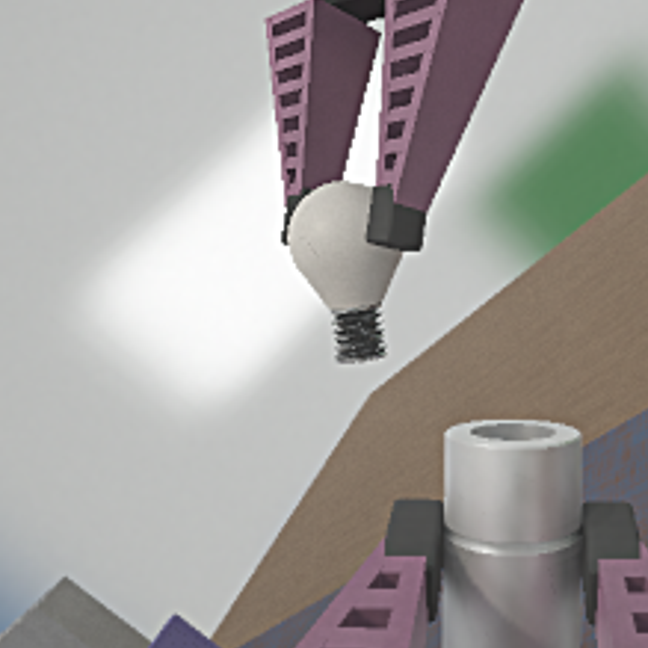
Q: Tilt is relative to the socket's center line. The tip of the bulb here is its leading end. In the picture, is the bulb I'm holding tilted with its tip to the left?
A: No
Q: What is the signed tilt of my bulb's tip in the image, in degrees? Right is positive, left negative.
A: 8°
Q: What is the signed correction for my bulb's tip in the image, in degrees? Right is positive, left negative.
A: -8°
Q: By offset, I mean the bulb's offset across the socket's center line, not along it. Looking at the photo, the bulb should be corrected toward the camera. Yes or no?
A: Yes
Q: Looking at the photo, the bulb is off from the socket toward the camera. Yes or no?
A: No
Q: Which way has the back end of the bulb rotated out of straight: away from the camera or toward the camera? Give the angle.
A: Toward the camera, 4°
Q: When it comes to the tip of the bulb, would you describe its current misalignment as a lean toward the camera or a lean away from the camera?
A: Away
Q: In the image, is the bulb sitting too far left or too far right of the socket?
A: Left
